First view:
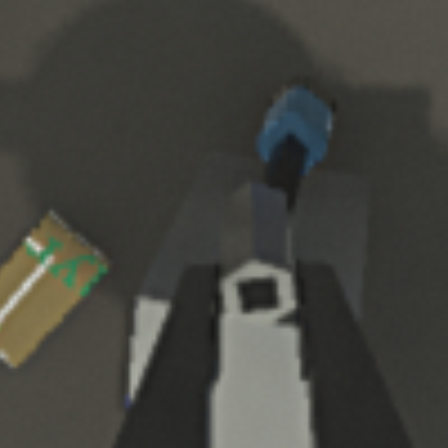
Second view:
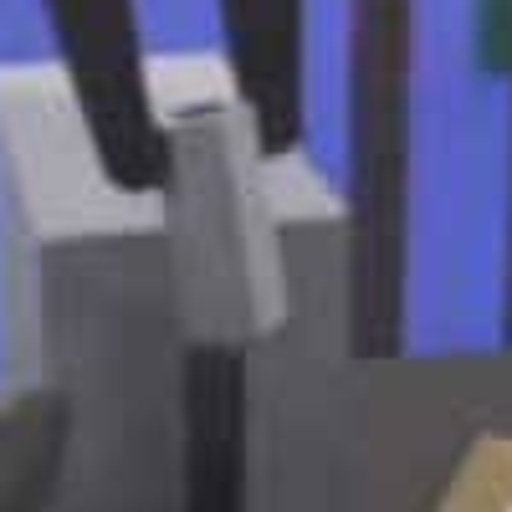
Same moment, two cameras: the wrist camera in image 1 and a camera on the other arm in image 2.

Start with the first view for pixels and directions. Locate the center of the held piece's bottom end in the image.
(256, 211)
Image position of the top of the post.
(268, 220)
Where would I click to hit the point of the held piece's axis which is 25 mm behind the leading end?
(258, 282)
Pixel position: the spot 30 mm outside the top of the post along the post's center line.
(247, 289)
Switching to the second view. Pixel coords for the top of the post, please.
(215, 339)
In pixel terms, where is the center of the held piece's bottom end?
(237, 325)
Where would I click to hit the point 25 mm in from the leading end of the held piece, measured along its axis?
(203, 140)
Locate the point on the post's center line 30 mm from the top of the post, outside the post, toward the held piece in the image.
(213, 119)
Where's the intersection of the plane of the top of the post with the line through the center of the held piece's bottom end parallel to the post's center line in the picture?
(237, 345)
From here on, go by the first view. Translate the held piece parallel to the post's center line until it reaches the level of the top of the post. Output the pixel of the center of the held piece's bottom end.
(258, 205)
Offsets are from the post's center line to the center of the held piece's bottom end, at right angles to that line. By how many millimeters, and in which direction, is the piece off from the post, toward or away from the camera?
2.2 mm toward the camera
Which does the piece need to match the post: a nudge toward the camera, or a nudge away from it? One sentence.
It needs a nudge away from the camera.
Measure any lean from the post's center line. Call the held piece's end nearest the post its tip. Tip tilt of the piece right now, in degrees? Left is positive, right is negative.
+9°
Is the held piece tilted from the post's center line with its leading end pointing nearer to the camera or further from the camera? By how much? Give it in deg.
nearer, 4°
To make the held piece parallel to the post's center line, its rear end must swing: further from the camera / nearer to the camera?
nearer
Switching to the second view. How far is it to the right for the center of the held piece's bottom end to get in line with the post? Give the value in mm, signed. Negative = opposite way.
-2.8
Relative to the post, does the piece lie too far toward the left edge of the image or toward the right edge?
It lies too far toward the right edge.
